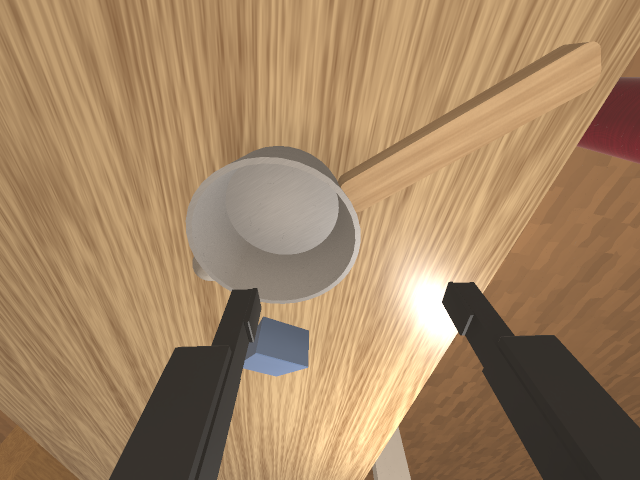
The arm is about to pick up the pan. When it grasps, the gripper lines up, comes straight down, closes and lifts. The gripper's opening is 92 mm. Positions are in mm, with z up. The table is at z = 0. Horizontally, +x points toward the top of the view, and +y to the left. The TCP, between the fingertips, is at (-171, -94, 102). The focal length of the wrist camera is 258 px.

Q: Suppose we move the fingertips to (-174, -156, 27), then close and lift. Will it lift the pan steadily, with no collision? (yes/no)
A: no

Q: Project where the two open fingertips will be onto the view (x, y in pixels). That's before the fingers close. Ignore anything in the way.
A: (361, 226) and (483, 223)

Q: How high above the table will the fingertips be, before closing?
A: 27 mm

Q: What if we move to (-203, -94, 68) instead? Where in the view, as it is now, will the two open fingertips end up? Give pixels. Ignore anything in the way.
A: (274, 295) and (410, 290)

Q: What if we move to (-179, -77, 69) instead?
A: (243, 269) and (391, 264)

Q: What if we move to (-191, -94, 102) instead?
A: (264, 325) and (434, 320)

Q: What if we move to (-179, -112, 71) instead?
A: (299, 271) and (449, 266)

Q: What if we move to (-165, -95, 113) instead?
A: (257, 307) and (461, 300)

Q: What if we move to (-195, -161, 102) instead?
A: (386, 327) and (552, 321)

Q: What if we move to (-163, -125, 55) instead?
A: (320, 235) and (465, 230)

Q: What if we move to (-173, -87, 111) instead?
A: (242, 315) and (437, 309)
